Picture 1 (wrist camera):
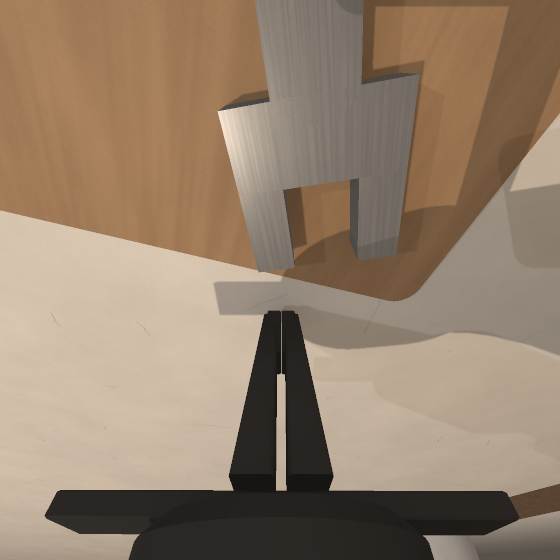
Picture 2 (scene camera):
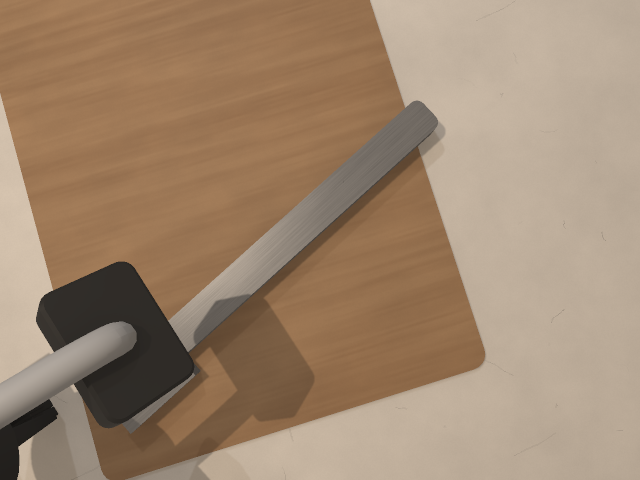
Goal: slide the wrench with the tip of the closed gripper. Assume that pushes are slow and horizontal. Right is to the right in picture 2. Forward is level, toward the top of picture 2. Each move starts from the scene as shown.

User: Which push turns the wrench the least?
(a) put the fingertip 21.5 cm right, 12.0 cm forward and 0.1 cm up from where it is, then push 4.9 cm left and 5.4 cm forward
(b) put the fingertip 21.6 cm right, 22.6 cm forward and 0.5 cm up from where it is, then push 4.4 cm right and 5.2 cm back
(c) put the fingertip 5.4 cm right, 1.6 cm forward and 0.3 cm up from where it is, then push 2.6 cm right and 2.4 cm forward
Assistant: (c)

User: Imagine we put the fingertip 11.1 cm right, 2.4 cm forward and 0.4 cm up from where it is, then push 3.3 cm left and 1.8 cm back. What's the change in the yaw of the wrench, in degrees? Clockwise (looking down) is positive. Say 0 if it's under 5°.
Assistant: 0

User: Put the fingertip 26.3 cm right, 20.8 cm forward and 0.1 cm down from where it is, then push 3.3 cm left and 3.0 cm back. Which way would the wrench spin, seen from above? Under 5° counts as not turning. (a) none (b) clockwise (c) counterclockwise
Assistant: a

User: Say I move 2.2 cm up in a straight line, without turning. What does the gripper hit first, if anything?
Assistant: Nothing

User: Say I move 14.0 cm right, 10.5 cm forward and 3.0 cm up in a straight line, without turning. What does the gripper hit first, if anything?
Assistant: The wrench

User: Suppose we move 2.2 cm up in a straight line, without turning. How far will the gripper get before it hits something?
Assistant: All the way

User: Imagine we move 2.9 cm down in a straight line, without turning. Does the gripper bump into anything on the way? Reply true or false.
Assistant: true
